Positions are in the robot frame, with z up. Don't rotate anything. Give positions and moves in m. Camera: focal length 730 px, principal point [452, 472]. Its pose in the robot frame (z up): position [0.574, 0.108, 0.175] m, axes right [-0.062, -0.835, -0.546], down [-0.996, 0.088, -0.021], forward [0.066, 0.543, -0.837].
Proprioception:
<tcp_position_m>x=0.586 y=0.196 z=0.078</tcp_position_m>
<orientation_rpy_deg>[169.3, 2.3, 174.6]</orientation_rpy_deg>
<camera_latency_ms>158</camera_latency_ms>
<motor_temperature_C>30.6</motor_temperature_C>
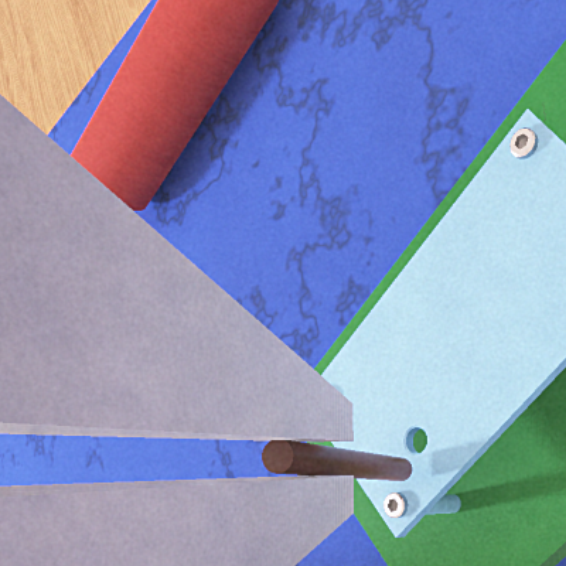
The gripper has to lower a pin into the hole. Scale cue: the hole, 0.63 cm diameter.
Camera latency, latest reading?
158 ms

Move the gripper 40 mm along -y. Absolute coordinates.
x=0.586 y=0.156 z=0.078
